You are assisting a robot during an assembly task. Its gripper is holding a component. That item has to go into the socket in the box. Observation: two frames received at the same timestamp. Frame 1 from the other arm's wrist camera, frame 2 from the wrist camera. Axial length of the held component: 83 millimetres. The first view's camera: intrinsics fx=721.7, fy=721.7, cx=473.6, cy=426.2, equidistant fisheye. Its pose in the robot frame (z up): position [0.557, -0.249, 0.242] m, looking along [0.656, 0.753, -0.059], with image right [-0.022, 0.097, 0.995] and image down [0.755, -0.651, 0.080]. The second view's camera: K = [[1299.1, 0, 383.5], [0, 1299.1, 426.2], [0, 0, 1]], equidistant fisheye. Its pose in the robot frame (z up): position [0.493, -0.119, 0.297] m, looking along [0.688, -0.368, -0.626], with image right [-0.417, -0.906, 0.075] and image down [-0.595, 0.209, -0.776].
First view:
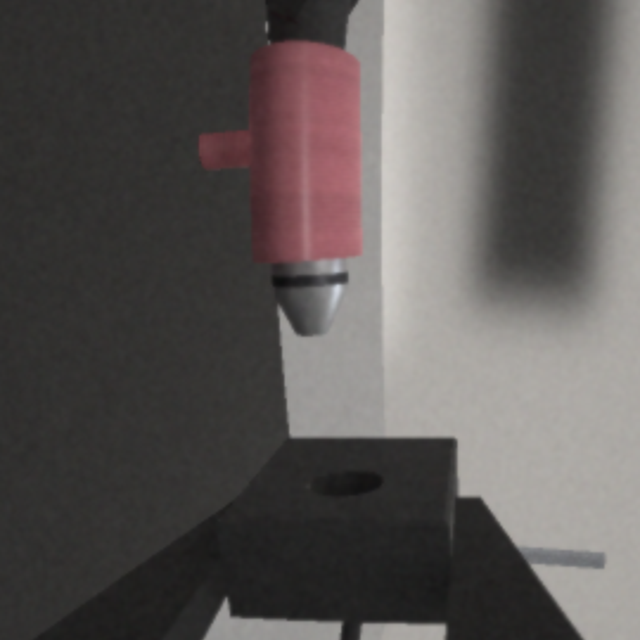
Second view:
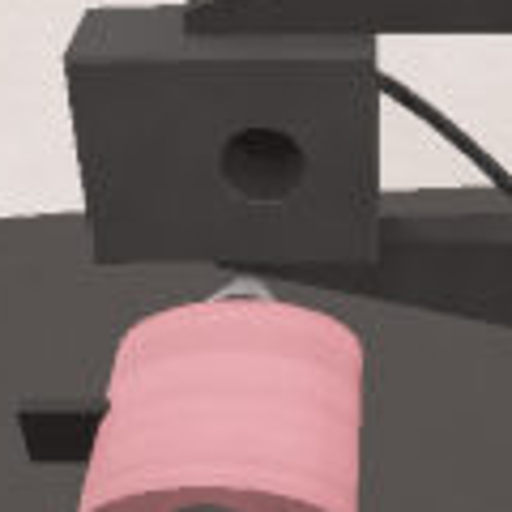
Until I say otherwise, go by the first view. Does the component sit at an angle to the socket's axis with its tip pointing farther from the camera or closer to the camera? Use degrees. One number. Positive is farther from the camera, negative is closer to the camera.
0.0
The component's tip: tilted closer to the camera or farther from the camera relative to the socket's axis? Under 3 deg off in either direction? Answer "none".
none
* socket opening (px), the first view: x=345, y=482
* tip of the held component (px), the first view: x=312, y=333
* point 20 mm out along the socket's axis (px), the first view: x=338, y=353
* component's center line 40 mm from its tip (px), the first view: x=307, y=62
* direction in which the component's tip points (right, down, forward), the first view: [0.00, 0.96, 0.27]
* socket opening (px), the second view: x=262, y=166
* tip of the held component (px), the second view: x=248, y=294
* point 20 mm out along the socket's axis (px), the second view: x=248, y=253
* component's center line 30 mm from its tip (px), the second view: x=221, y=471
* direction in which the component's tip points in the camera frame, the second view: [0.01, -0.68, 0.74]
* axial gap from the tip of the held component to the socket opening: 23.1 mm
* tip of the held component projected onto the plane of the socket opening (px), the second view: x=264, y=191
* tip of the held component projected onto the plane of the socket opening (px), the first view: x=321, y=482
